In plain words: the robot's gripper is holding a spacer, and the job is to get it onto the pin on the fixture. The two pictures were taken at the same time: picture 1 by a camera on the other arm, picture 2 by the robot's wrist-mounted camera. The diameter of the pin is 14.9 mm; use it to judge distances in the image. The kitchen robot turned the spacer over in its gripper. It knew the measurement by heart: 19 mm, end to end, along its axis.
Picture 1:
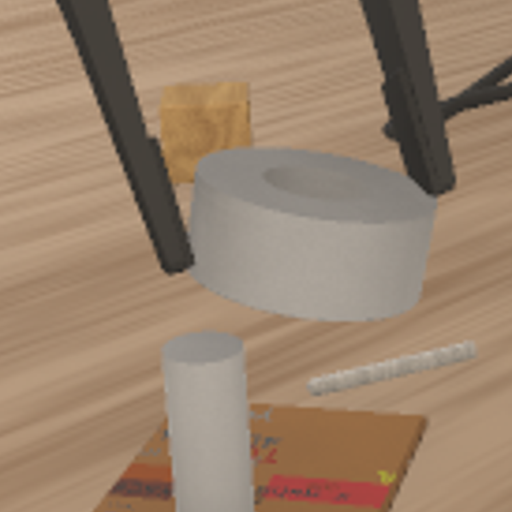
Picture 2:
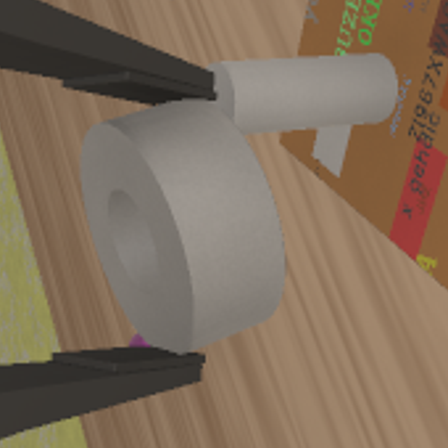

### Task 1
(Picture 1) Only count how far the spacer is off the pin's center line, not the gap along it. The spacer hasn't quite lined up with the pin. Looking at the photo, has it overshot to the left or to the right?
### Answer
It has overshot to the right.
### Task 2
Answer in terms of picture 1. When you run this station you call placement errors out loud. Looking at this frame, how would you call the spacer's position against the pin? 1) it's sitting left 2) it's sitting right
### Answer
2
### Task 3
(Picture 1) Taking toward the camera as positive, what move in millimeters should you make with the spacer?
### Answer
14 mm
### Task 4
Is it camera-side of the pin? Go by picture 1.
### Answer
No.
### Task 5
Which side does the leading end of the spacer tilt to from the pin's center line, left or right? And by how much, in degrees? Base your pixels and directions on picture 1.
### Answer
Left, 11°
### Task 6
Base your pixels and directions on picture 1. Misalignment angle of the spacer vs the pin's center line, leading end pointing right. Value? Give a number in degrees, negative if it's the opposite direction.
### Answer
-11
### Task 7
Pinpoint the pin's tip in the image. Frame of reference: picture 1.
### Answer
x=202, y=347
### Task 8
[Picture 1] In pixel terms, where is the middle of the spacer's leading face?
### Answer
x=302, y=277
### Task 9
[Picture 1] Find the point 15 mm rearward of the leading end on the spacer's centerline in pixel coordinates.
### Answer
x=314, y=201
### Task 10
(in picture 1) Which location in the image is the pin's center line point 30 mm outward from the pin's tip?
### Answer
x=190, y=188
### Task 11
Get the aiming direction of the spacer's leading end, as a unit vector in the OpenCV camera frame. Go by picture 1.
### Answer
[-0.16, 0.92, 0.37]
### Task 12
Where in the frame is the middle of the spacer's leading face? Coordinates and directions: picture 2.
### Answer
x=219, y=211
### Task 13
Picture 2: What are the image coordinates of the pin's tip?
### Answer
x=216, y=99
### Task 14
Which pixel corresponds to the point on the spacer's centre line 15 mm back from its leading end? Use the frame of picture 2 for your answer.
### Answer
x=149, y=236
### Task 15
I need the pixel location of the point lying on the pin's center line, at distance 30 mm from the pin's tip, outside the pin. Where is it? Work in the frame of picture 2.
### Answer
x=76, y=110
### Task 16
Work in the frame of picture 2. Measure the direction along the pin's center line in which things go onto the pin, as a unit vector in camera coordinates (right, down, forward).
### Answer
[0.90, -0.13, 0.41]
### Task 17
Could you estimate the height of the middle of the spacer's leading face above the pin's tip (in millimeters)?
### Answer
7 mm
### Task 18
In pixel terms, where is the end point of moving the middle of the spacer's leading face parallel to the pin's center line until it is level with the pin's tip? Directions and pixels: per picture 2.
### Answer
x=251, y=207
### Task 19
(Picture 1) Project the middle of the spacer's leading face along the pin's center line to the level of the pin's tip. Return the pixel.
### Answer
x=304, y=312
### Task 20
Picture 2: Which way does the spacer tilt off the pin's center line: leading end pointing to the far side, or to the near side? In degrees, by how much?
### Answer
Near side, 1°
